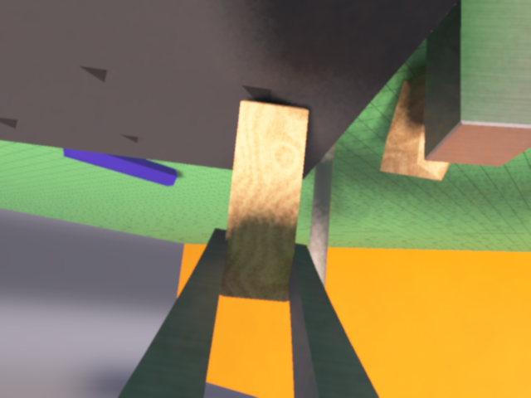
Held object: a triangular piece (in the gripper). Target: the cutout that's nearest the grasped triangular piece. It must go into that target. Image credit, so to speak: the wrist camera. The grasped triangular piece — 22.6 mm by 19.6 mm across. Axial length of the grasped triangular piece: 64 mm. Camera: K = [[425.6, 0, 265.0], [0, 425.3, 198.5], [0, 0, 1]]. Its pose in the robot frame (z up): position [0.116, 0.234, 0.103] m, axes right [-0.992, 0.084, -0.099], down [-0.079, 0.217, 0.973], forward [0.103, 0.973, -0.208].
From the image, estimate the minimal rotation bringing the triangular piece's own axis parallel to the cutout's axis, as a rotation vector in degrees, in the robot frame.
[7, -1, 0]
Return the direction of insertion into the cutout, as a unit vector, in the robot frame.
[0.00, 0.00, -1.00]
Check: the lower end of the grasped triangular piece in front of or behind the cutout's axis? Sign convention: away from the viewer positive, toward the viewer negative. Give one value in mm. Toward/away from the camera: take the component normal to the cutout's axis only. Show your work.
Tip at (272,109), cutout at (273,99)
Gap along the axis ≈ 3.9 mm
Pushed straight in, it lands at (273,99)
Its miss has a component of 0.1 px away from the viewer
Scale that way ≈ 1.26 px/mm
Offset = 0.1 / 1.26 = 0.1 mm
=> 0.1
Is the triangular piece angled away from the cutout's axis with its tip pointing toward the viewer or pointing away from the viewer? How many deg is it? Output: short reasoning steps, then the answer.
If it were straight, the triangular piece would be seen about 66° from end-on
It's seen about 73° from end-on
Its rear end leans 73 - 66 = 7° away from the viewer, so its tip points toward the viewer
=> toward, 7°
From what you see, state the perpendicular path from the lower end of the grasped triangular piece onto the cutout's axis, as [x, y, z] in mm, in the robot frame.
[0.0, 0.0, 0.0]
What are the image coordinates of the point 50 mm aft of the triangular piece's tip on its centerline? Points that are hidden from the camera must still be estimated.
(257,254)
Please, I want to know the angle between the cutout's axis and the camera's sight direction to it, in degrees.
65°
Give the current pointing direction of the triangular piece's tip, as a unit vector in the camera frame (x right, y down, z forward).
[0.10, -0.99, 0.08]
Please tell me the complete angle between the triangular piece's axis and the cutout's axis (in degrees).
7°
